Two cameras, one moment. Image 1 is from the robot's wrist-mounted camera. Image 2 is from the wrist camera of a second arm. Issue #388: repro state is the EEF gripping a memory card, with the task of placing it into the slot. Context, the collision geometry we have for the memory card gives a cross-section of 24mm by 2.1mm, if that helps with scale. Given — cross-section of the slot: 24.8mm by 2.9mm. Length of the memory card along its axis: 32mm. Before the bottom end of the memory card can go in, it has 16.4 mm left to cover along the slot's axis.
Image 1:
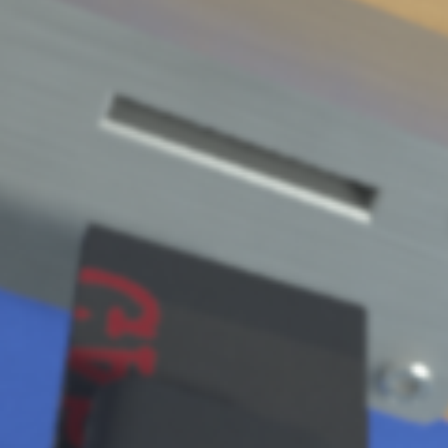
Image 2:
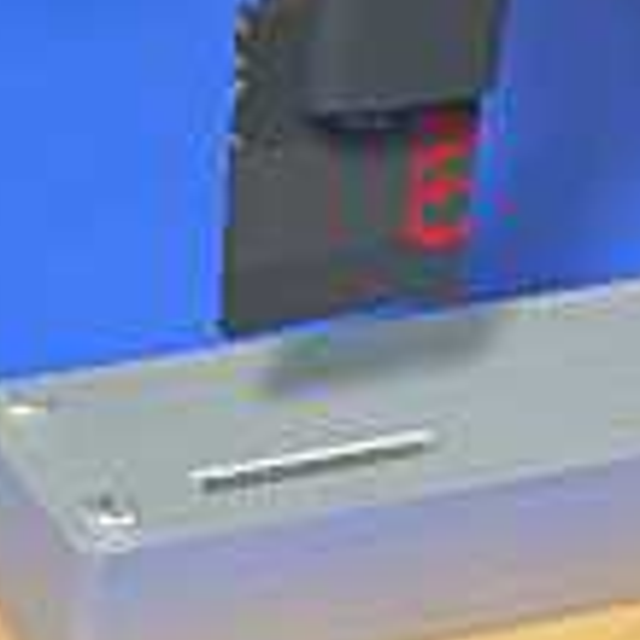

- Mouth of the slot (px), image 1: (244, 158)
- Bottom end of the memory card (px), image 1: (227, 272)
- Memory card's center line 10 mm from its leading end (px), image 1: (222, 352)
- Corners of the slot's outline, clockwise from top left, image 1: (113, 96), (378, 193), (367, 216), (104, 122)
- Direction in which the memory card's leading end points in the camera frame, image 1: [-0.07, -0.73, 0.68]
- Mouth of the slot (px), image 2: (319, 462)
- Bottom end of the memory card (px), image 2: (339, 312)
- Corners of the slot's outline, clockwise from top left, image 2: (196, 475), (425, 434), (439, 449), (209, 490)
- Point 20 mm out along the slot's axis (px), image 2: (344, 277)
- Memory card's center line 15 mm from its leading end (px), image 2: (352, 165)
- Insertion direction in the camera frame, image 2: [-0.04, 0.77, 0.63]
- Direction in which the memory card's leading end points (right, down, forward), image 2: [0.01, 0.76, 0.65]
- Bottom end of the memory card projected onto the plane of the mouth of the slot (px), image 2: (319, 462)
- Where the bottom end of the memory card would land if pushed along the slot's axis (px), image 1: (243, 158)
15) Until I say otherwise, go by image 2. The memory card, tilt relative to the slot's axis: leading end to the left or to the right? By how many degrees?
Right, 2 deg
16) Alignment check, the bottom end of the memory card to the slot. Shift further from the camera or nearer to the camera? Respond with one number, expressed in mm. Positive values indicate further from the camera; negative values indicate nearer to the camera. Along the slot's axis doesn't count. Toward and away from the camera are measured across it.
0
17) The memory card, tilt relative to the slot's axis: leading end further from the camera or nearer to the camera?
Further
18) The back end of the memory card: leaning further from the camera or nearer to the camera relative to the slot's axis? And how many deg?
Nearer, 2 deg
